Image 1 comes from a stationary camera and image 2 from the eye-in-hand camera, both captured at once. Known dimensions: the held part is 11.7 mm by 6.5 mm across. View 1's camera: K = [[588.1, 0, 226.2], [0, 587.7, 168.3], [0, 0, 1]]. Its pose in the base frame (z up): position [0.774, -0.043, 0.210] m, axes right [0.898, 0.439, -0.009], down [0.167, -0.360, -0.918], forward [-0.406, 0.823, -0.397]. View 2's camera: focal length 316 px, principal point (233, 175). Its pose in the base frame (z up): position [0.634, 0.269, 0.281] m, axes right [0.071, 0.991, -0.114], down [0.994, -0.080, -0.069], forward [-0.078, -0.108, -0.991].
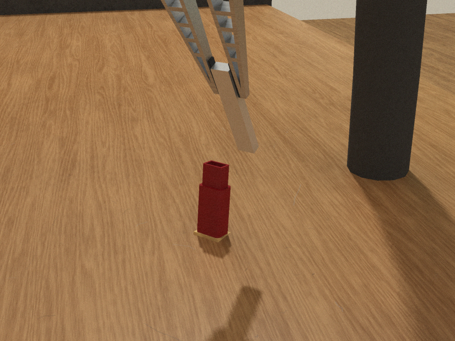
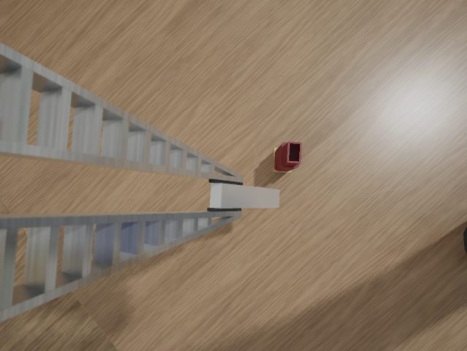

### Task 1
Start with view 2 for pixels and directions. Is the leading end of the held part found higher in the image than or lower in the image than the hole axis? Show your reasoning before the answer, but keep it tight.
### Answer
Tip at (274, 198), hole at (294, 152)
Gap along the axis ≈ 21.4 mm
Pushed straight in, it lands at (270, 198)
Its miss has a component of 45.7 px toward the bottom of the picture
Scale that way ≈ 1.39 px/mm
Offset = 45.7 / 1.39 = 32.9 mm
So: Lower
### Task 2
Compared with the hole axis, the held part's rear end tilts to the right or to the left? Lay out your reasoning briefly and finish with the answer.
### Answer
Tip at (274, 198)
50 mm back along its center line: (232, 196)
If it were straight, that would be at (289, 199)
The difference has a component of 54.7 px to the left
At about 1.99 px/mm, that's 54.7 / 1.99 = 27.5 mm
Its rear end leans asin(27.5 / 50) = 33° that way, so its tip points to the right
So: Left
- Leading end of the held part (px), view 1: (248, 148)
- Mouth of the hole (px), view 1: (216, 164)
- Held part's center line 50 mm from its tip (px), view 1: (228, 87)
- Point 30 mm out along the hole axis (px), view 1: (218, 121)
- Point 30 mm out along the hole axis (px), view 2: (304, 145)
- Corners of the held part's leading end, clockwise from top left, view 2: (270, 189), (279, 189), (279, 207), (269, 207)
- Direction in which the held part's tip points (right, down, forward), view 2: [0.54, 0.08, 0.84]
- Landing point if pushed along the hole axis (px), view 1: (246, 180)
